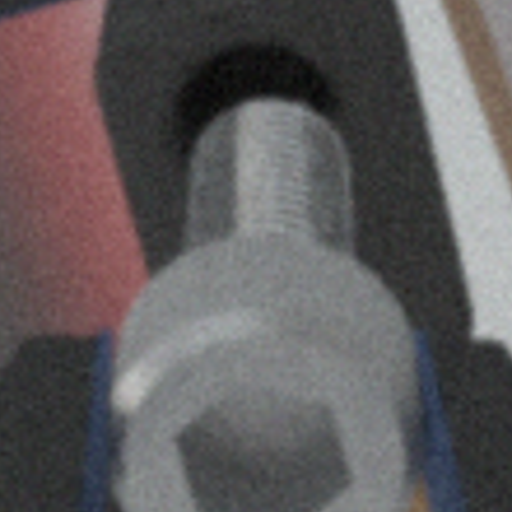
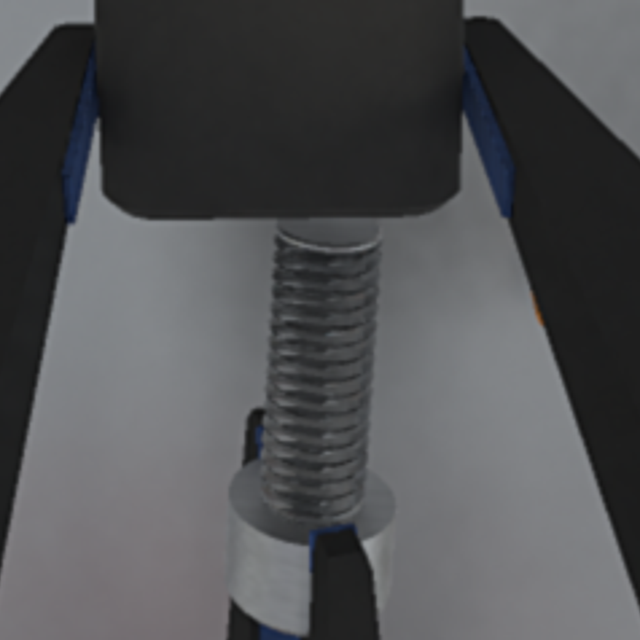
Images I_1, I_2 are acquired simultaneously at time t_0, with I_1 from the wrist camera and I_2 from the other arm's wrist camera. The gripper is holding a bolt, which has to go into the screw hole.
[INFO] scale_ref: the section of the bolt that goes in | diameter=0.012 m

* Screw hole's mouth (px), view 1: [256, 128]
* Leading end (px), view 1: [269, 169]
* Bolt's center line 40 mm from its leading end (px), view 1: [263, 438]
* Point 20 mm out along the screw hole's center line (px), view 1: [263, 217]
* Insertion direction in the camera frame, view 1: [0.05, -0.33, 0.94]
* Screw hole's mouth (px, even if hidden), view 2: [345, 179]
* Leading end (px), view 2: [328, 225]
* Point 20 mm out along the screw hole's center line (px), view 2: [345, 352]
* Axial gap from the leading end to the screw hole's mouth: 5.3 mm
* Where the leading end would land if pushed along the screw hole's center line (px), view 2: [328, 178]
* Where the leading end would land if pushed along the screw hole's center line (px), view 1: [268, 147]

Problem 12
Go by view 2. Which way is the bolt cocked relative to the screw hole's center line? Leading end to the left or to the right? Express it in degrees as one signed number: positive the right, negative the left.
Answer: +4

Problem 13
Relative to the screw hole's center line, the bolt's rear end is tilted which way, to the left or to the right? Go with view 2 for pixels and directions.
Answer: Left

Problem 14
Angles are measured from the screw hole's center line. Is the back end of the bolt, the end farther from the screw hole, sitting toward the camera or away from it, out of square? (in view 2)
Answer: Toward the camera

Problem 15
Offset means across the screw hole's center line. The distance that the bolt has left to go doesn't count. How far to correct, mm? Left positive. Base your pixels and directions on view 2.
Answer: -1.8 mm

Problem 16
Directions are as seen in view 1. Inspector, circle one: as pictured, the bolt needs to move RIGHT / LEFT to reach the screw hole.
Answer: Left

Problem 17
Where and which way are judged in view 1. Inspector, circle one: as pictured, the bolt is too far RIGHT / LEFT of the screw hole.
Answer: Right

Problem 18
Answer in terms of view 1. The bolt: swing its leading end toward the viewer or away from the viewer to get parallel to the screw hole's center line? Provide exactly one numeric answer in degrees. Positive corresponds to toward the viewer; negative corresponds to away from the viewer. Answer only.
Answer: -4
